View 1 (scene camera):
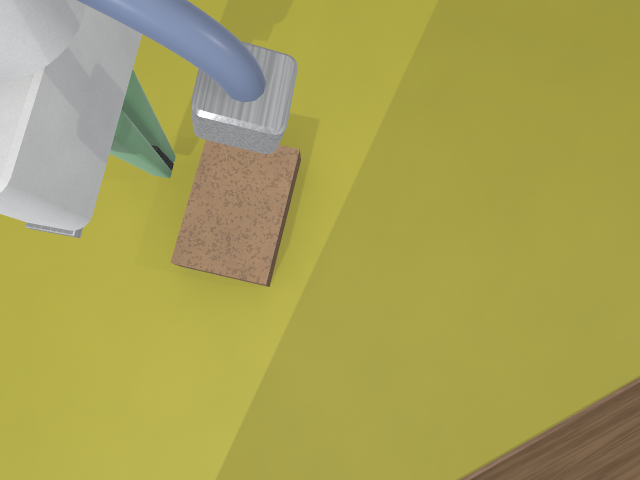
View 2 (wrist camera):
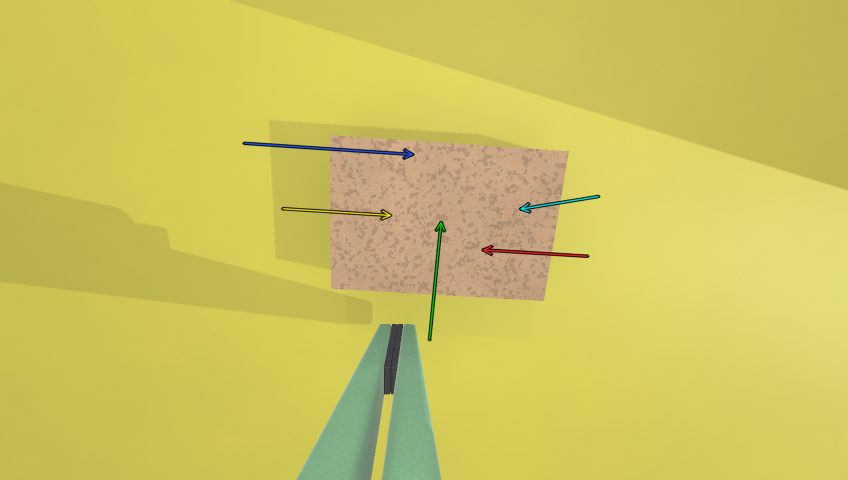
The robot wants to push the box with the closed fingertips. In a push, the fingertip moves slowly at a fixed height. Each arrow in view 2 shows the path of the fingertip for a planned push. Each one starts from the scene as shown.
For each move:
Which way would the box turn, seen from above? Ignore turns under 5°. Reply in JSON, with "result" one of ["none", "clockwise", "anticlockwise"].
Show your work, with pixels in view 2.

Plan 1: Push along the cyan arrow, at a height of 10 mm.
Center of mass: (442, 219)
Path: (598, 196) to (521, 209)
Looking along the push, its line passes 1 mm left of the center of mass.
That leaves almost no lever to turn it.
Answer: {"result": "none"}

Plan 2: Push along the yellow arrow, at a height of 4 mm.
Center of mass: (442, 219)
Path: (282, 208) to (390, 215)
Looking along the push, its line passes 1 mm right of the center of mass.
That leaves almost no lever to turn it.
Answer: {"result": "none"}

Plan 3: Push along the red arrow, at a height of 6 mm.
Center of mass: (442, 219)
Path: (587, 256) to (483, 249)
Looking along the push, its line passes 13 mm left of the center of mass.
Pushing on the left turns it clockwise.
Answer: {"result": "clockwise"}
